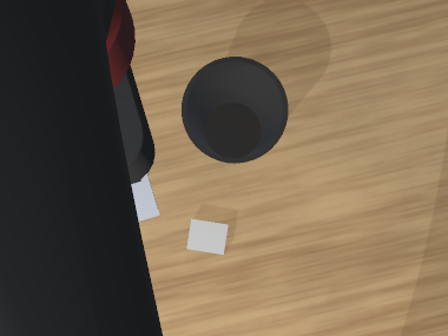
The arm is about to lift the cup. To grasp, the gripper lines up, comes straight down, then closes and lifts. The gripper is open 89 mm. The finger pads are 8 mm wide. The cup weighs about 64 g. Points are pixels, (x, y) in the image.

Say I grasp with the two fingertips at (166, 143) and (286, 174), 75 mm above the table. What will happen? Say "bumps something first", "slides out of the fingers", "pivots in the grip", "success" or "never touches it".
slides out of the fingers
